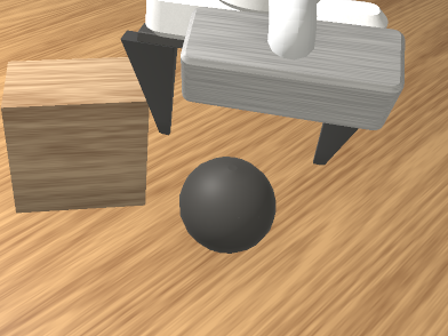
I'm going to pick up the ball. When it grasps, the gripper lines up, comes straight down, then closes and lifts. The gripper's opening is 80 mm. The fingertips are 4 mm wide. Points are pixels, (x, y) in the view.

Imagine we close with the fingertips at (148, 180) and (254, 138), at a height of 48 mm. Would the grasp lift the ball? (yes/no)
no
